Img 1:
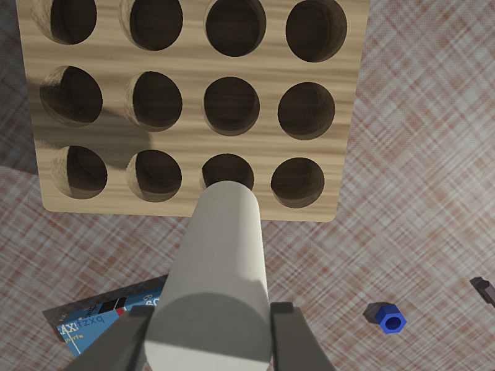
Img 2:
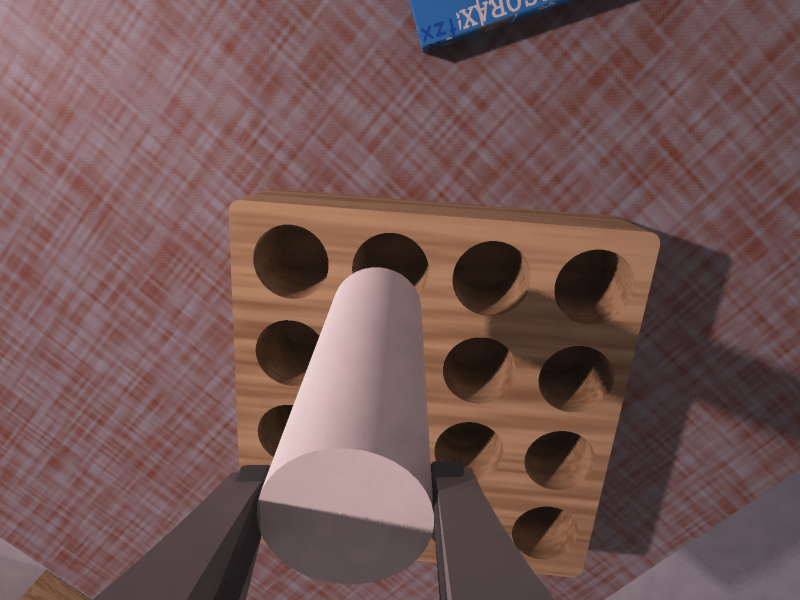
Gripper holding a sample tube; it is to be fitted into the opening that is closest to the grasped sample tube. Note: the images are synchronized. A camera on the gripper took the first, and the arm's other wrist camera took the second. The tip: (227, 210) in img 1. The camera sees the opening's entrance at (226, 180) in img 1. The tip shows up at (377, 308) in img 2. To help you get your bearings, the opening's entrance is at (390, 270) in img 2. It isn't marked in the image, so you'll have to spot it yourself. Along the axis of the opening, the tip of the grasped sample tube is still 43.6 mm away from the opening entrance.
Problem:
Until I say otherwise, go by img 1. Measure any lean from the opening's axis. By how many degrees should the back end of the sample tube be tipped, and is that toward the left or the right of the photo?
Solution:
3°, toward the right.
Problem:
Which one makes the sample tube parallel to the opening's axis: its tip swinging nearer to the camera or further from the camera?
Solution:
Nearer
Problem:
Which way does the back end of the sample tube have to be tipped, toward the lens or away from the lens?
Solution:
Away from the lens
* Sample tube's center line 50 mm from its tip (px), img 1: (220, 264)
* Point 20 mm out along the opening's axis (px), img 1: (226, 192)
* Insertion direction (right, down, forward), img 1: [-0.05, -0.34, 0.94]
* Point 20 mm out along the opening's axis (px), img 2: (385, 285)
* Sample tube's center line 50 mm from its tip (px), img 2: (364, 392)
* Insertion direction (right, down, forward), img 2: [0.07, -0.31, 0.95]
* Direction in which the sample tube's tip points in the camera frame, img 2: [0.02, -0.37, 0.93]
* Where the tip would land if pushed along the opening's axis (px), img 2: (389, 272)
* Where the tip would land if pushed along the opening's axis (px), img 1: (227, 179)
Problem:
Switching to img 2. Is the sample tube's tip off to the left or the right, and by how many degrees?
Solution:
The left, 4°
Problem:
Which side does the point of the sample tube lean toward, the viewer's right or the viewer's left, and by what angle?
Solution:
The viewer's left, 4°
